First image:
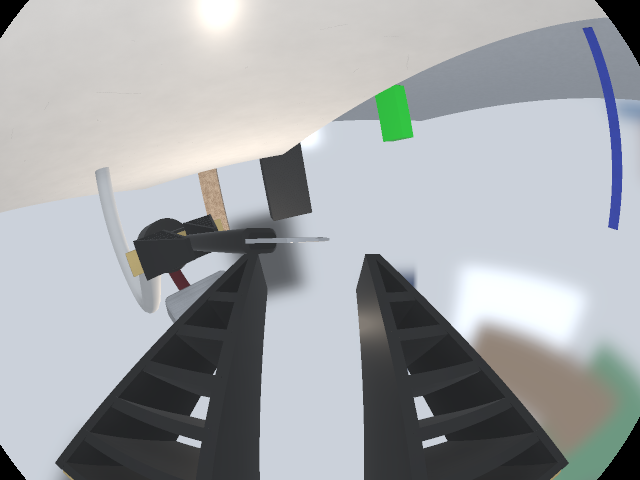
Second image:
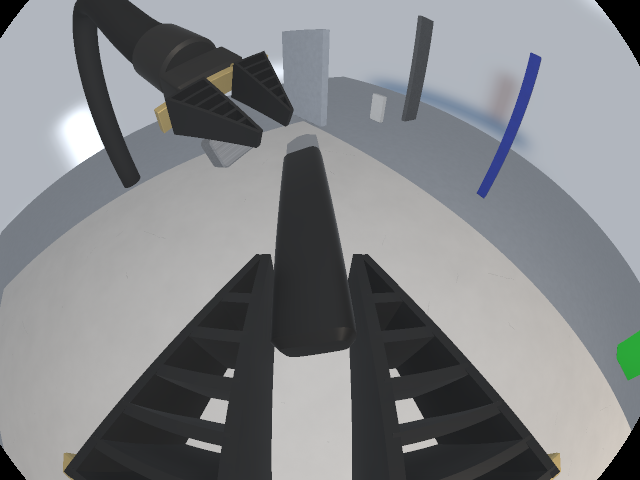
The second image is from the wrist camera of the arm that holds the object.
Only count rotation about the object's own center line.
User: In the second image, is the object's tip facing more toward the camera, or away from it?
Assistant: away

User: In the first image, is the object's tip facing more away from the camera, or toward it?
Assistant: toward

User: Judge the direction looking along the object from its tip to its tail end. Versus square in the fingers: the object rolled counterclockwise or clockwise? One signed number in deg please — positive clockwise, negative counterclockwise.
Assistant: 17.9
